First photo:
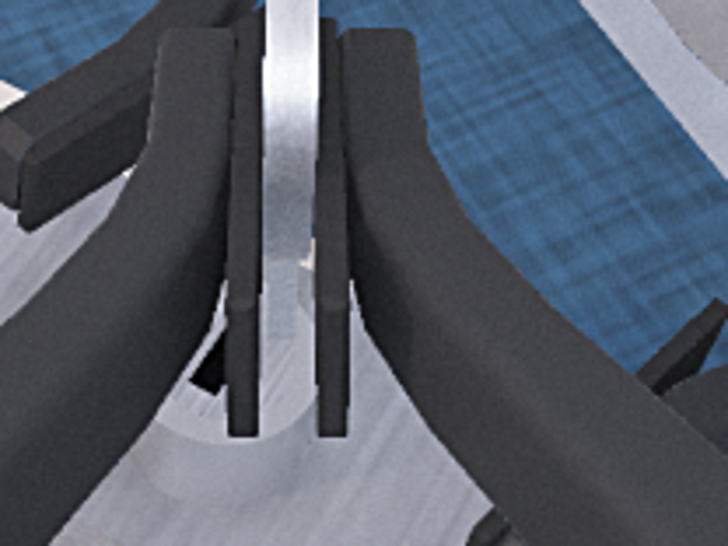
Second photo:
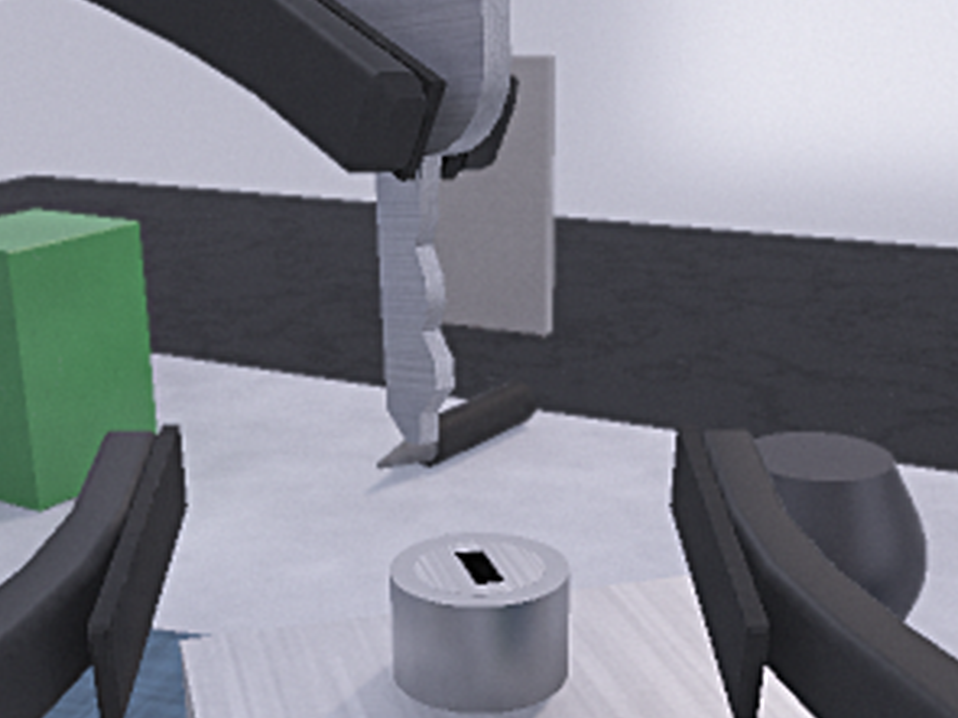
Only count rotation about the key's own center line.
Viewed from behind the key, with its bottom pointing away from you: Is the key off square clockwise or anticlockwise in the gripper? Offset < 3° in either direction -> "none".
none
